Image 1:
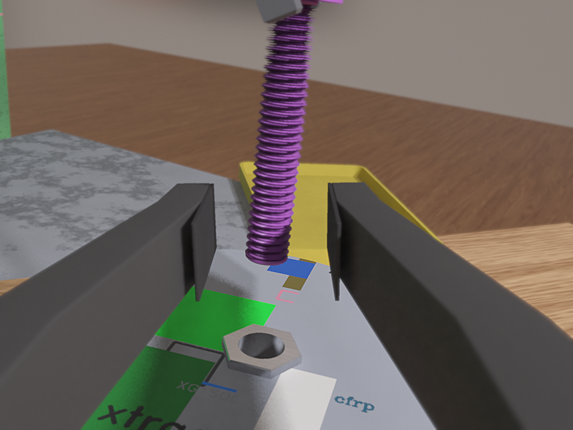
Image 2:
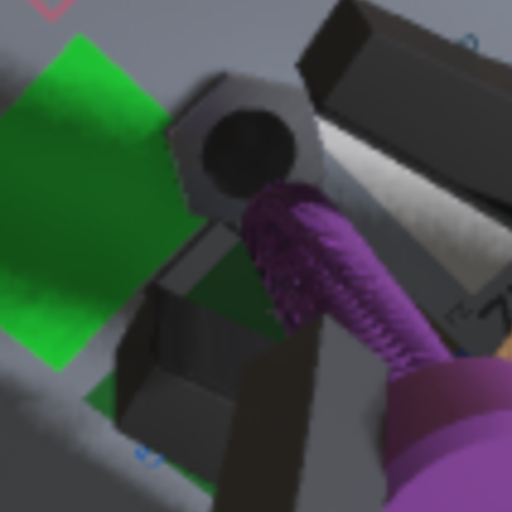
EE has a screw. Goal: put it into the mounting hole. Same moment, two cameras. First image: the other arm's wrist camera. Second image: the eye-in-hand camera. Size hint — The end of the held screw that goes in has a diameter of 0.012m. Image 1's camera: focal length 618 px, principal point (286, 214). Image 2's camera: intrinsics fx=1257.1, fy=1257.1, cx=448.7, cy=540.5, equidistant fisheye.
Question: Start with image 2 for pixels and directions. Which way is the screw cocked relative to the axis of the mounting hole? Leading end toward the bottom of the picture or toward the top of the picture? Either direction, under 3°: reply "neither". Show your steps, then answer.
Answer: Leading end at (289, 225)
50 mm back along its center line: (398, 401)
If it were straight, that would be at (415, 419)
The difference has a component of 20.6 px toward the top of the picture
At about 10.26 px/mm, that's 20.6 / 10.26 = 2.0 mm
Its rear end leans asin(2.0 / 50) = 2° that way, so its leading end points toward the bottom of the picture
Answer: neither
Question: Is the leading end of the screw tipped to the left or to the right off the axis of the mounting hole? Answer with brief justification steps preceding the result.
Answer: Leading end at (289, 225)
50 mm back along its center line: (398, 401)
If it were straight, that would be at (415, 419)
The difference has a component of 16.4 px to the left
At about 11.4 px/mm, that's 16.4 / 11.4 = 1.4 mm
Its rear end leans asin(1.4 / 50) = 2° that way, so its leading end points to the right
Answer: right
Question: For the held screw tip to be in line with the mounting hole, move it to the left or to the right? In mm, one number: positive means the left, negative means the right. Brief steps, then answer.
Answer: Leading end at (289, 225), mounting hole at (249, 154)
Gap along the axis ≈ 27.9 mm
Pushed straight in, it lands at (246, 159)
Its miss has a component of 3.2 px to the left
Scale that way ≈ 7.12 px/mm
Offset = 3.2 / 7.12 = 0.4 mm
Answer: -0.4
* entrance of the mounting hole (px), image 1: (261, 345)
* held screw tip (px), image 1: (266, 257)
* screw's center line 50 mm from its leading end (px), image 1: (286, 70)
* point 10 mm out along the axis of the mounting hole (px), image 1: (264, 315)
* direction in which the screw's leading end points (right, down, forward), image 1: [-0.11, 0.94, 0.32]
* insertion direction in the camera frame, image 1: [-0.09, 0.93, 0.36]
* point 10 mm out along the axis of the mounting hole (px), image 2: (263, 174)
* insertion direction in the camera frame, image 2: [-0.32, -0.55, 0.77]
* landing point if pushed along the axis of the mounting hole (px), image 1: (258, 345)
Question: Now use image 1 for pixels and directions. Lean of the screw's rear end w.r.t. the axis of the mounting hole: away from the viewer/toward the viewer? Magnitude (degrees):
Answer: away, 3°
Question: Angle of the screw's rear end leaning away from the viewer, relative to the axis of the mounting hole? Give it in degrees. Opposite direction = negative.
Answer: +3
